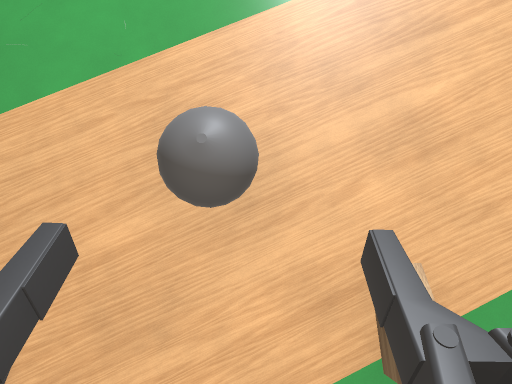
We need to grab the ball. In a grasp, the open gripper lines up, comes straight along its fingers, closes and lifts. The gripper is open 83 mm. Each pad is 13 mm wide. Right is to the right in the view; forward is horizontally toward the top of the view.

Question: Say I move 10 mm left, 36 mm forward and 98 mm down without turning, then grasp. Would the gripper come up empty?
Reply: Yes

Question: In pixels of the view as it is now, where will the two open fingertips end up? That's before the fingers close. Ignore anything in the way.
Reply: [146, 194] and [290, 197]

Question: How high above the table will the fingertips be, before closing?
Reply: 13 mm

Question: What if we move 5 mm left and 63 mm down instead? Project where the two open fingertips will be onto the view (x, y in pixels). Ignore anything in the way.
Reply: [129, 254] and [311, 258]

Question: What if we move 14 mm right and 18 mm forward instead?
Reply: [126, 178] and [405, 184]
